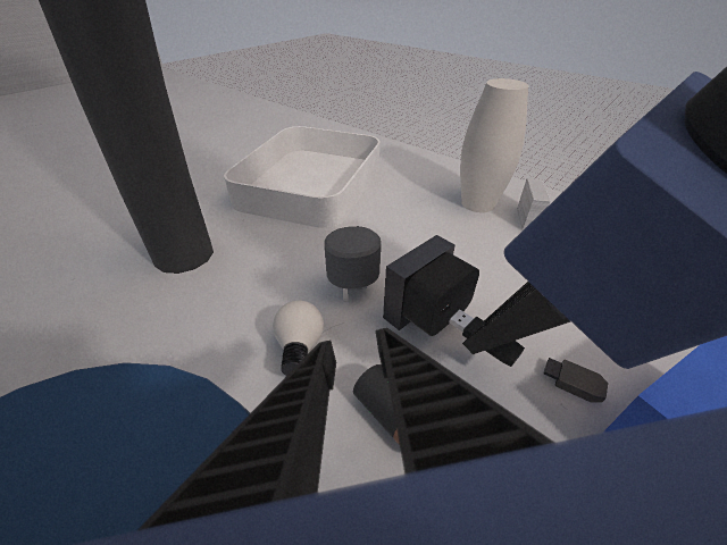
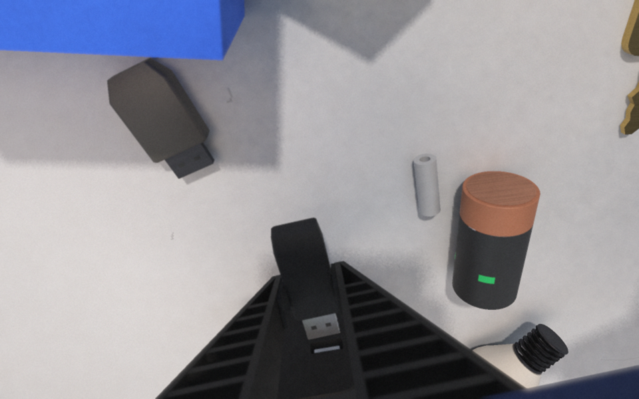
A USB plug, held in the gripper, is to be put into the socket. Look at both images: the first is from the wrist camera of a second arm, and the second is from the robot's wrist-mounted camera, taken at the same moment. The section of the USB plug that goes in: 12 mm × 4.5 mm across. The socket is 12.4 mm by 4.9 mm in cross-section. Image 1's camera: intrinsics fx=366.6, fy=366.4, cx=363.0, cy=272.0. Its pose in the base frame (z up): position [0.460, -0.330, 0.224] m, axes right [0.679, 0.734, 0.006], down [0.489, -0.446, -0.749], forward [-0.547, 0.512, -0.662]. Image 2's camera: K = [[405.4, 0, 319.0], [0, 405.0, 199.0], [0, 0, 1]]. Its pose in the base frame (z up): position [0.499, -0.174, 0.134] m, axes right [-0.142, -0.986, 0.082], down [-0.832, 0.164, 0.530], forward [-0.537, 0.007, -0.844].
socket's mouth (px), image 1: [445, 309]
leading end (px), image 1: [454, 315]
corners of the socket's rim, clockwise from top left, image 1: [440, 311], [451, 302], [450, 307], [439, 316]
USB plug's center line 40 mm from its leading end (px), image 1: [506, 349]
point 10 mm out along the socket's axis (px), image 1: [456, 317]
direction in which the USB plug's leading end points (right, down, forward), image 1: [-0.72, -0.49, 0.50]
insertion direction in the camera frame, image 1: [-0.68, -0.49, 0.55]
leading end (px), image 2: [323, 332]
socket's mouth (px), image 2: [326, 345]
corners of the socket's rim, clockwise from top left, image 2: [309, 343], [341, 337], [343, 348], [310, 354]
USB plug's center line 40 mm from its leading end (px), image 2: [299, 247]
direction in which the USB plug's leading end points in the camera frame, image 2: [0.20, 0.84, 0.51]
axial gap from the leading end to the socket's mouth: 7.8 mm
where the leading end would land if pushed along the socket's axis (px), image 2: [326, 345]
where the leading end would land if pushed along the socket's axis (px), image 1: [445, 309]
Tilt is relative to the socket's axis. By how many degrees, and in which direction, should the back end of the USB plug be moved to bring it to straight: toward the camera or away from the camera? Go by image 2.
2°, toward the camera
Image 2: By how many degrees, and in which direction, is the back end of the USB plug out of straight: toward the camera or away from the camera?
2°, away from the camera
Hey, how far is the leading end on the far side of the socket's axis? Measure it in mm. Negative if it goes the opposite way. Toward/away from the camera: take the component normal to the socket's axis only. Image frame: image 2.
0.2
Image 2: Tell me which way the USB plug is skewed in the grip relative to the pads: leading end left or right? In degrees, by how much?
0°
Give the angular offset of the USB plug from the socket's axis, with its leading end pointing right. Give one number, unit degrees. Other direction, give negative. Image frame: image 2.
3
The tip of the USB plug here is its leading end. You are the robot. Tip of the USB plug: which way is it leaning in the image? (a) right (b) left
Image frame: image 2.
a
